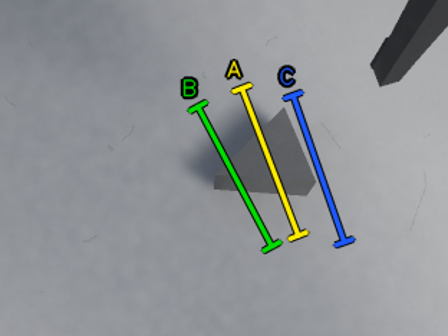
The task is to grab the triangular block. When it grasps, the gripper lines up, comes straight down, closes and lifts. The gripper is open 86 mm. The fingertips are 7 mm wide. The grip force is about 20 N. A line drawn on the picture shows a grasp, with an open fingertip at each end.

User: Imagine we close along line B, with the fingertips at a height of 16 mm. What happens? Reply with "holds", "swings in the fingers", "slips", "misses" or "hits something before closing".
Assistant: holds
